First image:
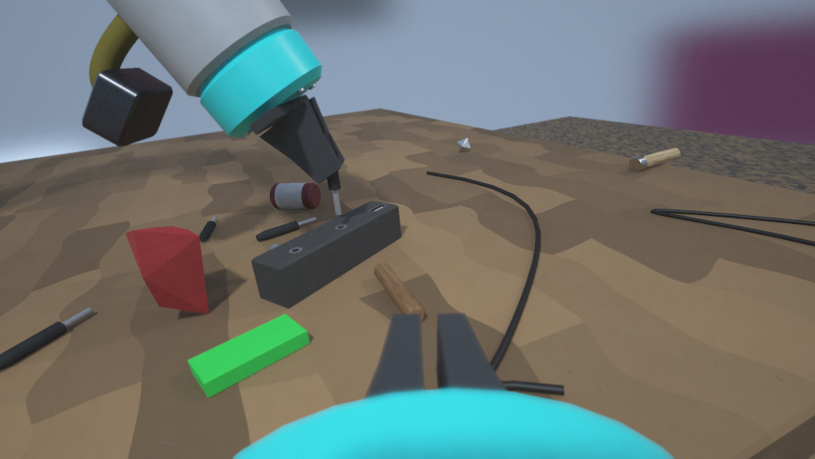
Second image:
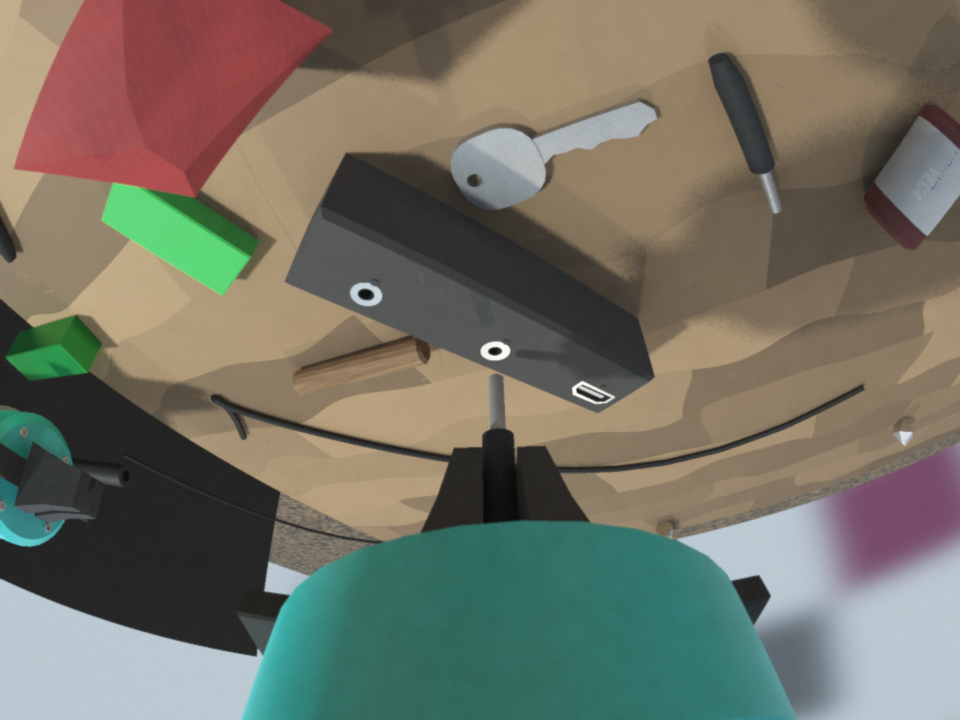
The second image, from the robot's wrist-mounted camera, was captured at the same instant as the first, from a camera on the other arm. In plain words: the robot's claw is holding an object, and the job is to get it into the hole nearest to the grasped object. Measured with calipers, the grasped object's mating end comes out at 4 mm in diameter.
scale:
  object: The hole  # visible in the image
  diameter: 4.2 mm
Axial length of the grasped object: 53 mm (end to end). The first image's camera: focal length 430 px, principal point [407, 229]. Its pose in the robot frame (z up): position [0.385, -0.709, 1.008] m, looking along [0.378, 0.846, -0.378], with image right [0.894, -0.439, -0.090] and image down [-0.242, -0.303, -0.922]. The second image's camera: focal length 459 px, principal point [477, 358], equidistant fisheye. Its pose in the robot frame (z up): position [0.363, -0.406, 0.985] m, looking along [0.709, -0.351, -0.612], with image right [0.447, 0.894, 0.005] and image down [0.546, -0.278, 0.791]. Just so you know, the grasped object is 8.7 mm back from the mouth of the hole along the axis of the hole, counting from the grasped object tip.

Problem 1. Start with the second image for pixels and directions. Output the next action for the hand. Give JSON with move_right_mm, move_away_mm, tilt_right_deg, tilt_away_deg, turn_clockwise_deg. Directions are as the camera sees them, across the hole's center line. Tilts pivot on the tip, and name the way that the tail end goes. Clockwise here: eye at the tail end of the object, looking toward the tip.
{"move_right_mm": 0.0, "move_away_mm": 0.0, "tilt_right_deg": 0, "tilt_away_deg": 0, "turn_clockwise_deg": 0}

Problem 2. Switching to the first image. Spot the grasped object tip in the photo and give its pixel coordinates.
[339, 214]

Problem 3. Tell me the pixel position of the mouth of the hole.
[340, 227]

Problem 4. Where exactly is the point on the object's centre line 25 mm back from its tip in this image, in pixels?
[333, 178]

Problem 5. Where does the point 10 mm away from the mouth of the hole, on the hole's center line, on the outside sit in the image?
[338, 213]

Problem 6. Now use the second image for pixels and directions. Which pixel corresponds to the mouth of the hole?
[495, 351]

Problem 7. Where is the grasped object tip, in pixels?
[495, 376]

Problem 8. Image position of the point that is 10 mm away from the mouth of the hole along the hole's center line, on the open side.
[496, 380]

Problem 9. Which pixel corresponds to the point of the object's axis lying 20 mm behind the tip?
[498, 443]

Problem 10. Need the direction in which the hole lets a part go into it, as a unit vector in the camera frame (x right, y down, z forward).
[-0.01, -0.79, 0.61]

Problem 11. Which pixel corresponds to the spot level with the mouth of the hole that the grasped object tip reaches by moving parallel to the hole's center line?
[495, 351]

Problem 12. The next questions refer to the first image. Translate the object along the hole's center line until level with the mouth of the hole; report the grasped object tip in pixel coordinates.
[340, 227]
